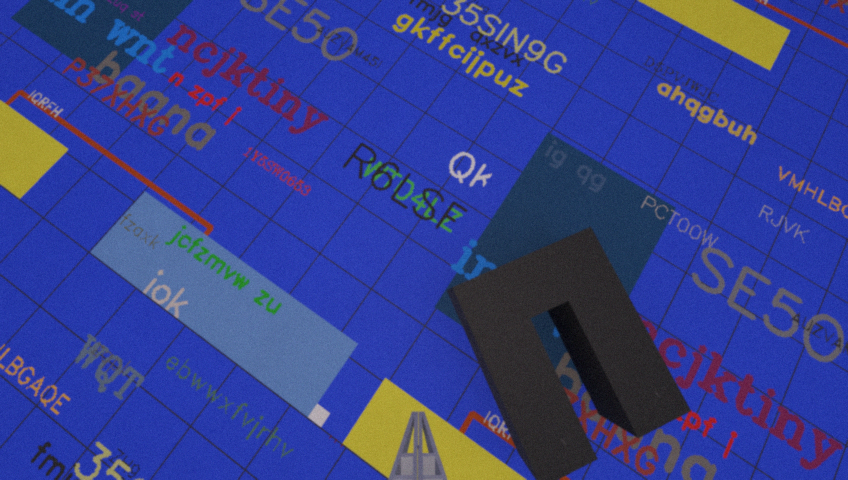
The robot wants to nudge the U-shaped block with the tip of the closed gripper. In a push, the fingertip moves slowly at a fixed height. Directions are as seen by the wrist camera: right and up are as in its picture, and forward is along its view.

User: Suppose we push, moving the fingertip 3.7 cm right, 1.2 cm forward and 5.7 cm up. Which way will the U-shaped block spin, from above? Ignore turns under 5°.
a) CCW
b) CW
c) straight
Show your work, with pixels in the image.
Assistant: The push goes from [418, 415] to [493, 286].
In the image, it goes mostly up.
The center of mass is at [550, 337].
The push's line passes left of the center of mass.
Pushing up, left of the center of mass, turns it clockwise.
Answer: b
